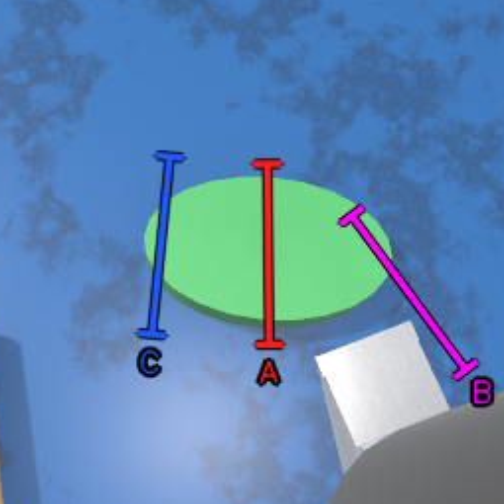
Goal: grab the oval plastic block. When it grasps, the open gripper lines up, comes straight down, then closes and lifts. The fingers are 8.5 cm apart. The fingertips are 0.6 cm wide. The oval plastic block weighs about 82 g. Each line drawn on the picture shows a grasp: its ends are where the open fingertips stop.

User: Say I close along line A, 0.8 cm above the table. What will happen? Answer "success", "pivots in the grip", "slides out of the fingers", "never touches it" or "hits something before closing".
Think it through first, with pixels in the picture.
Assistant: Open fingertips: (269, 344) and (267, 164)
Way in: clear.
The fingers overlap it by 0.9 cm from their tips.
Width at the pads: 6.4 cm
Once gripped, the pads press on it head-on.
Weight: about 82 g
Center of mass: (265, 252), 0.2 cm horizontally from the middle of where it's gripped
The pads can hold that.
Answer: success
